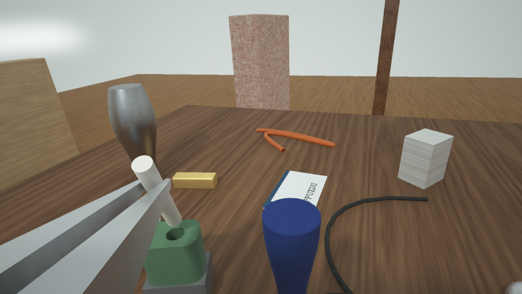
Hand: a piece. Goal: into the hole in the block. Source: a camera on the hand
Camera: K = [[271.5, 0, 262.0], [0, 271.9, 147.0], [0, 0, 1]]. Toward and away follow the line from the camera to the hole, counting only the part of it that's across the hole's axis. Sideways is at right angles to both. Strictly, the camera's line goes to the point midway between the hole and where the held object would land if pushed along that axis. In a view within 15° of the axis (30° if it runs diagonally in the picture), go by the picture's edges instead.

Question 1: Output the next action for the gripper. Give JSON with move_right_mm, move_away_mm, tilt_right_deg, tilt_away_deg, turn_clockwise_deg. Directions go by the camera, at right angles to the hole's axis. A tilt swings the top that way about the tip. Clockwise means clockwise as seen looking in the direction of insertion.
{"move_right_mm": -1.4, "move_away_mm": -0.4, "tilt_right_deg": 7, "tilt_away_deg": 27, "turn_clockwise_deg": 0}
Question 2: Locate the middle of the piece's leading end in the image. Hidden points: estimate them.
[174, 219]
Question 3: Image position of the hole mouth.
[175, 233]
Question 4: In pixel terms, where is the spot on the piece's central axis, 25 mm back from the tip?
[164, 202]
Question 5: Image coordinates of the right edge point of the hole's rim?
[184, 230]
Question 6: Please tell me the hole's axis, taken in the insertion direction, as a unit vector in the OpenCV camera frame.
[0.05, 0.91, 0.41]
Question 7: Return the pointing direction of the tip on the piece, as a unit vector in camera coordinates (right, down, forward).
[-0.02, 0.62, 0.79]
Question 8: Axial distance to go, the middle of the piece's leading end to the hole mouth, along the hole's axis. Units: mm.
11.1 mm
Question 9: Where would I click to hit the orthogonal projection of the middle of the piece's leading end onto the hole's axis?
[172, 220]
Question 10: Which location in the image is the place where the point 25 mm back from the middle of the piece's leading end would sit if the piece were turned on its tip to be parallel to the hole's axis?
[166, 187]
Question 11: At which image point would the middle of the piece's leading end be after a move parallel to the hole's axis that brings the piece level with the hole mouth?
[177, 232]
